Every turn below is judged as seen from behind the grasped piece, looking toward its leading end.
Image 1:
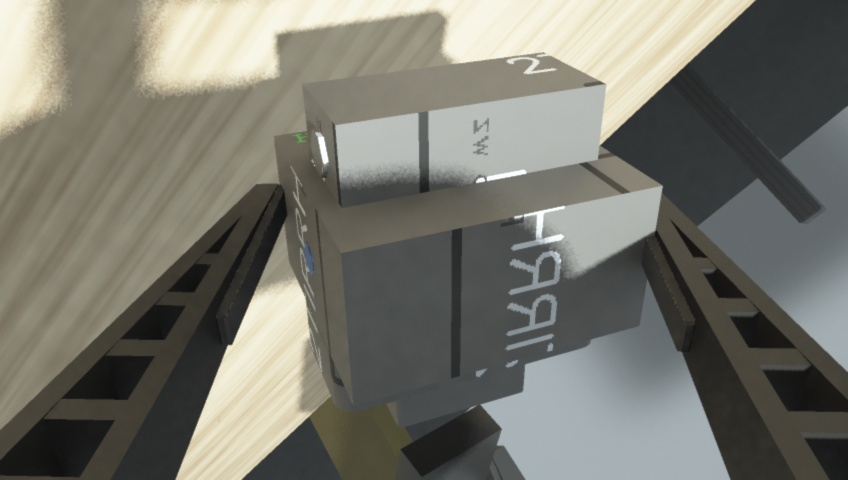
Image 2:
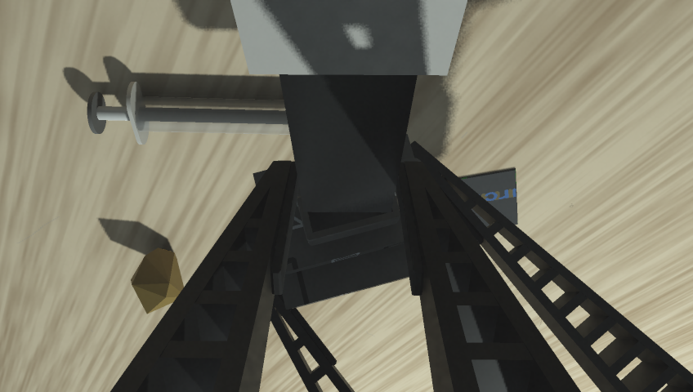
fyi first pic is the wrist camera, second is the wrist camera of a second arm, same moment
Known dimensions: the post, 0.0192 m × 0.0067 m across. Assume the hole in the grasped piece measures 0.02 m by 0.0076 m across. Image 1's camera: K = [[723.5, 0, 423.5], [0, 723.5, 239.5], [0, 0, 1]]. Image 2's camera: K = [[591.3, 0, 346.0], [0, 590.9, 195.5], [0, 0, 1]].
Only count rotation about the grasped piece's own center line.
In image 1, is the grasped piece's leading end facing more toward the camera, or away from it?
away
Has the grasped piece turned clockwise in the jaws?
no
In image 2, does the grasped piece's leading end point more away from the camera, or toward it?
toward
